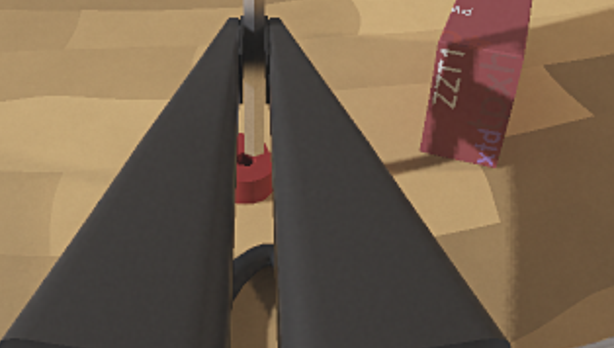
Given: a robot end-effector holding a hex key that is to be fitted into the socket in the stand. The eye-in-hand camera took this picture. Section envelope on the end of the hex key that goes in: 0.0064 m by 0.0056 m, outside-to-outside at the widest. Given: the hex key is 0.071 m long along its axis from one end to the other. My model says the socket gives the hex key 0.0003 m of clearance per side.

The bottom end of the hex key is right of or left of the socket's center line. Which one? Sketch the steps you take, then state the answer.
Bottom at [254, 150], socket at [245, 159]
Gap along the axis ≈ 8.2 mm
Pushed straight in, it lands at [254, 170]
Its miss has a component of 8.7 px right
Scale that way ≈ 3.26 px/mm
Offset = 8.7 / 3.26 = 2.7 mm
Answer: right

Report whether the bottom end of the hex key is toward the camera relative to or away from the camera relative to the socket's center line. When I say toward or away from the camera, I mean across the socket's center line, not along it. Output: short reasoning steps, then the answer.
Bottom at [254, 150], socket at [245, 159]
Gap along the axis ≈ 8.2 mm
Pushed straight in, it lands at [254, 170]
Its miss has a component of 11.2 px toward the camera
Scale that way ≈ 2.11 px/mm
Offset = 11.2 / 2.11 = 5.3 mm
Answer: toward

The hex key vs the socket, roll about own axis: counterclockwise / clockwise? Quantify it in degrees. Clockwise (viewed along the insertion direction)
Unclear from this view: somewhere between 41° clockwise and 6° clockwise. I'd look again from closer, or from another side.

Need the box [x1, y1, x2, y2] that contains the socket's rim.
[234, 152, 256, 166]

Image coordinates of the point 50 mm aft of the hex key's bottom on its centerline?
[254, 3]

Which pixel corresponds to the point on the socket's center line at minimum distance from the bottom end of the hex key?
[245, 139]

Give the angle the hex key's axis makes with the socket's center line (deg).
0°

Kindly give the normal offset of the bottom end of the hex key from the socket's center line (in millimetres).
5.9 mm
